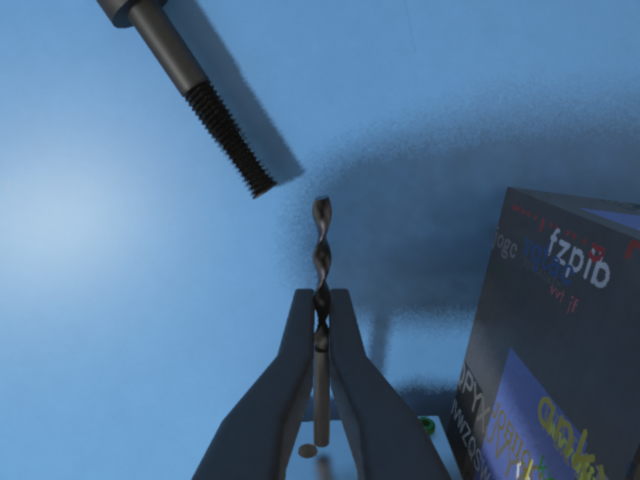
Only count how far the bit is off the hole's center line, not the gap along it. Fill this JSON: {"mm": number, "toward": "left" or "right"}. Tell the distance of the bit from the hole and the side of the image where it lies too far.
{"mm": 4, "toward": "right"}
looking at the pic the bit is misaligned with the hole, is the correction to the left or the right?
to the left
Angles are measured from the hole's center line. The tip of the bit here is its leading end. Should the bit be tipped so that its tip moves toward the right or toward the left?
Its tip should move toward the right.
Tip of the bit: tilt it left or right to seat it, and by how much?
Right by 3°
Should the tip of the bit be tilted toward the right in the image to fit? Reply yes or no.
yes
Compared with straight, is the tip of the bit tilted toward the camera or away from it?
The tip is tilted 6° away from the camera.
